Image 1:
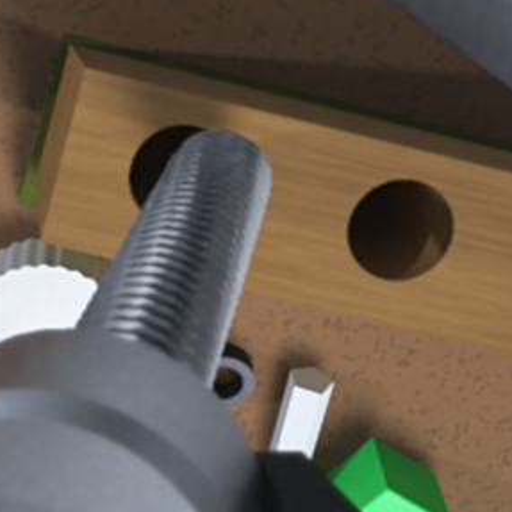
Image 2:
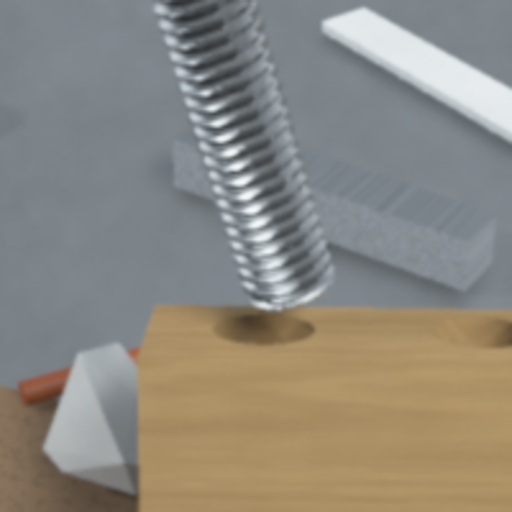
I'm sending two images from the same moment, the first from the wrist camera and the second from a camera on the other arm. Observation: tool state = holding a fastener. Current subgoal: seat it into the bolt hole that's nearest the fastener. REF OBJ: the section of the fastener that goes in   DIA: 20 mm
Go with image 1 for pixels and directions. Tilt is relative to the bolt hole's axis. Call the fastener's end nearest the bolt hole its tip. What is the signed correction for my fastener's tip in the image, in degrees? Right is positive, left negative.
-18°

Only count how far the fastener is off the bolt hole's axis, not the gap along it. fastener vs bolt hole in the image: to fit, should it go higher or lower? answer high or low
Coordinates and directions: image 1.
low

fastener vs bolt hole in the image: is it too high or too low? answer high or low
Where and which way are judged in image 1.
high

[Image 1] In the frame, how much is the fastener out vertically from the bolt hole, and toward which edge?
1.9 mm, toward the top edge

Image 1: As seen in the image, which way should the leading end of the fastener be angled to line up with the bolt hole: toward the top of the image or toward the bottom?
bottom

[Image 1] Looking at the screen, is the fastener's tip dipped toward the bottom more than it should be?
No

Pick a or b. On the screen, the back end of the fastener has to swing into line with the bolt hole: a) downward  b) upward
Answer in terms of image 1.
b

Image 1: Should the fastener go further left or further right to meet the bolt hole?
left

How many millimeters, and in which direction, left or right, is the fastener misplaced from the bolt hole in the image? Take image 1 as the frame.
6.1 mm, right

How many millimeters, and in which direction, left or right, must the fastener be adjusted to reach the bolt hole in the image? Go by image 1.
6.1 mm, left
